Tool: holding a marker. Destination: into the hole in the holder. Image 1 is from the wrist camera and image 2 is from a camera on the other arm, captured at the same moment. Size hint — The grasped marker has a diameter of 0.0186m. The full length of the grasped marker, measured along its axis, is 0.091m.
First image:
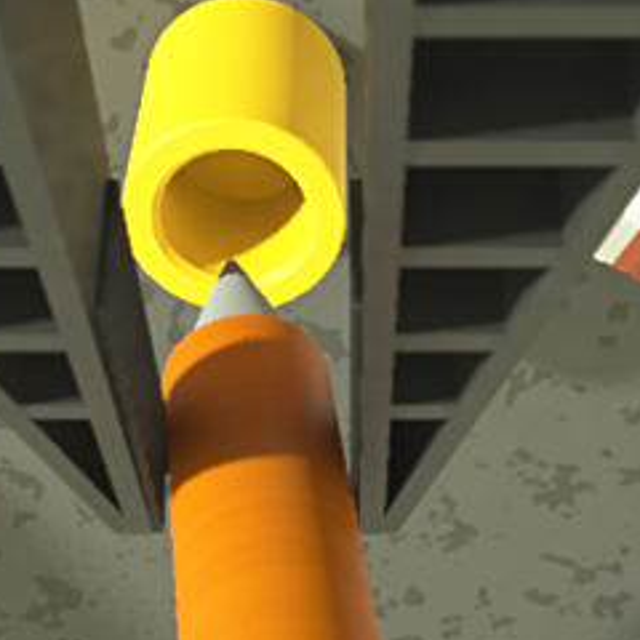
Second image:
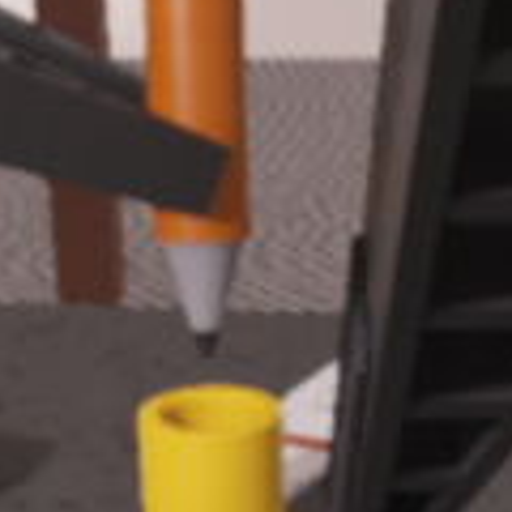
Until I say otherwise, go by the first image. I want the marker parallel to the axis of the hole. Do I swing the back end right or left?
left
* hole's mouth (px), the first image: (234, 220)
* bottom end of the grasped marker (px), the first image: (231, 266)
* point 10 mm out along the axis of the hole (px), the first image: (229, 263)
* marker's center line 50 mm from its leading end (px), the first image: (266, 542)
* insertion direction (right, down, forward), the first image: [0.00, -0.65, 0.76]
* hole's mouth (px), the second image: (210, 410)
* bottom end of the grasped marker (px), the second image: (207, 357)
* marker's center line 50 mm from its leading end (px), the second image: (197, 93)
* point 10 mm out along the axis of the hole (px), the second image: (208, 362)
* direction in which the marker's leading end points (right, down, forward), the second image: [0.03, 0.95, 0.32]
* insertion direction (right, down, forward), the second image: [0.04, 0.90, 0.43]
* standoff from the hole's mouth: 10.9 mm
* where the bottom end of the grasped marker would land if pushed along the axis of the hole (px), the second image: (209, 409)
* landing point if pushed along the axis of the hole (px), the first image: (235, 219)
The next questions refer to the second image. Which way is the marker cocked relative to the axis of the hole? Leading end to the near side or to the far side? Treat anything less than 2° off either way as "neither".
near side
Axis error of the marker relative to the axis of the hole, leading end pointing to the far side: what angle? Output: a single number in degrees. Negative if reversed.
-7
